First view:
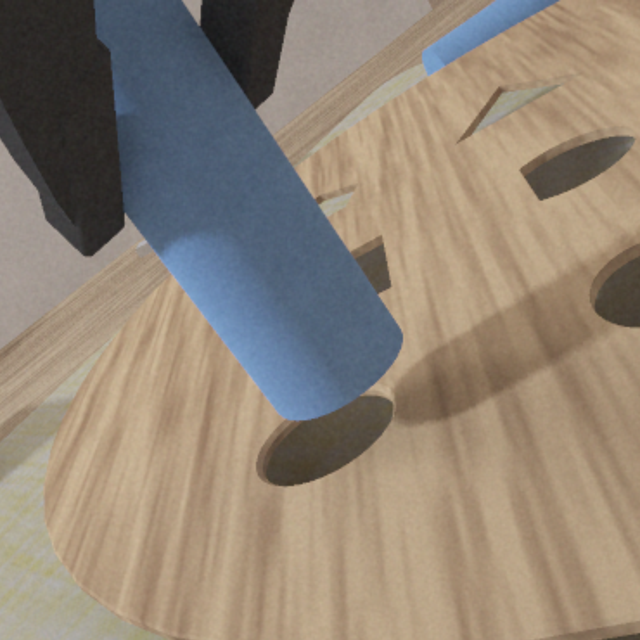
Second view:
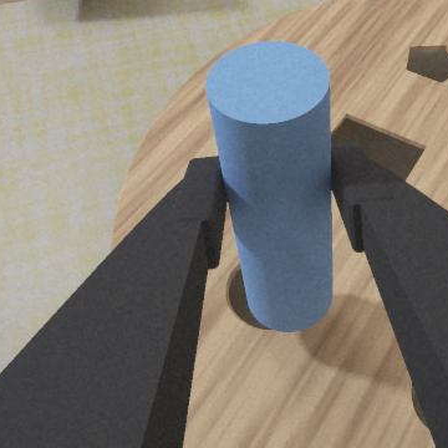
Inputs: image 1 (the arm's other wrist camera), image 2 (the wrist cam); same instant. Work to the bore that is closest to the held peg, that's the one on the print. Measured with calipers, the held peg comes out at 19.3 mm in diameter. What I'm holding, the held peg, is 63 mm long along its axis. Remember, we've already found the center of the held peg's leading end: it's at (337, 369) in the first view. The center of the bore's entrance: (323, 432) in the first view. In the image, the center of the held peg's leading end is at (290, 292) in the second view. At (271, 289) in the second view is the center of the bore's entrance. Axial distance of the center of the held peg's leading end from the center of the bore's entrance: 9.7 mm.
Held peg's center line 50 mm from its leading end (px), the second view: (273, 138)

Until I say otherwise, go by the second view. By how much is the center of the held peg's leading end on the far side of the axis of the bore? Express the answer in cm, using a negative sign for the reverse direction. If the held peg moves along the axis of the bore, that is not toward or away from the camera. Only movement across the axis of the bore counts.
-0.69
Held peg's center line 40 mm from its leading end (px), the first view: (156, 117)
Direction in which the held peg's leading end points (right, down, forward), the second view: [0.04, 0.68, 0.73]
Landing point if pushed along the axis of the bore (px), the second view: (289, 314)
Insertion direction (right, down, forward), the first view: [0.55, 0.76, 0.36]
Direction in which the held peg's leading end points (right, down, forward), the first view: [0.59, 0.71, 0.37]
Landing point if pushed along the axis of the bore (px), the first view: (371, 424)

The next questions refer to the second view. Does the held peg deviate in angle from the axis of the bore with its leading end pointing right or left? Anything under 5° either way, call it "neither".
neither

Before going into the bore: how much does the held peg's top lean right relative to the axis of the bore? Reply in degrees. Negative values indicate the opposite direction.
-3.7

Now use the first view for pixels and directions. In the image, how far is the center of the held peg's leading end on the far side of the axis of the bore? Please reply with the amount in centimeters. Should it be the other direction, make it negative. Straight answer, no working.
-0.53

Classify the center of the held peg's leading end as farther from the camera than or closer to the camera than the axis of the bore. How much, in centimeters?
Closer, 0.53 cm

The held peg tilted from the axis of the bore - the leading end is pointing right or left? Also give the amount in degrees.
Right, 3.4°

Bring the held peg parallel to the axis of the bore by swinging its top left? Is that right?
No
